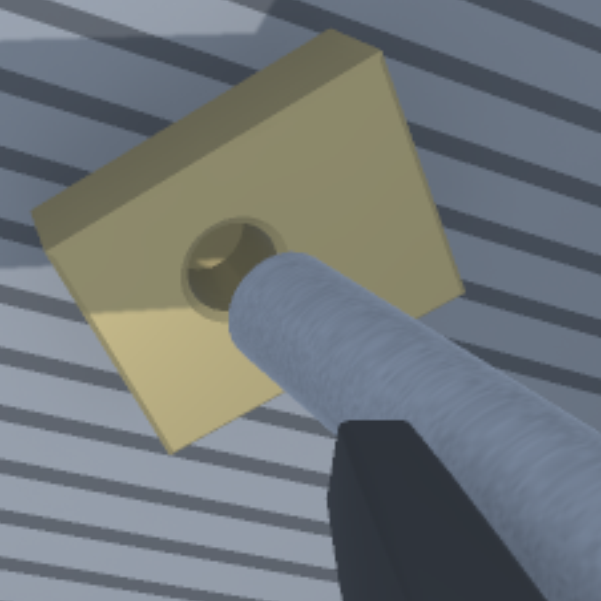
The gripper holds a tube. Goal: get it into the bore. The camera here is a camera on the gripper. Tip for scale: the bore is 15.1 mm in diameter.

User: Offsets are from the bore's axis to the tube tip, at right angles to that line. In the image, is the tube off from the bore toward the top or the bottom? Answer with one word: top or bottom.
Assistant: top
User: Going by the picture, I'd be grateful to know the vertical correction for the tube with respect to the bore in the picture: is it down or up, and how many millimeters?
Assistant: Down, 9.4 mm
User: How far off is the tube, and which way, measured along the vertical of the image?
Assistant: 9.4 mm toward the top
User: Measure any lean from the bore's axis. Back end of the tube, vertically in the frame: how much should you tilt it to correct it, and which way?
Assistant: 2°, down
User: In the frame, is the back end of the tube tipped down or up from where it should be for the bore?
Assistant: up
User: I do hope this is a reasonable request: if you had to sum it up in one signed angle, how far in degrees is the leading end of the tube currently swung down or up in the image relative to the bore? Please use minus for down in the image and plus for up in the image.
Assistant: -2°
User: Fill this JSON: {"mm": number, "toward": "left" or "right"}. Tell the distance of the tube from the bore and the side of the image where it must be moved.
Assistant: {"mm": 5.6, "toward": "right"}
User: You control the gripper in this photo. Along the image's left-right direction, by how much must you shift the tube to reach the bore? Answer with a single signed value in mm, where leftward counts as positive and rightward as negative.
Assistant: -5.6 mm
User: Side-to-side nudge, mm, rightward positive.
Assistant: 5.6 mm
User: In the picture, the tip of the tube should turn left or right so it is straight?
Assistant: right
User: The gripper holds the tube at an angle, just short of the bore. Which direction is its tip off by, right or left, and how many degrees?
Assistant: Left, 9 degrees
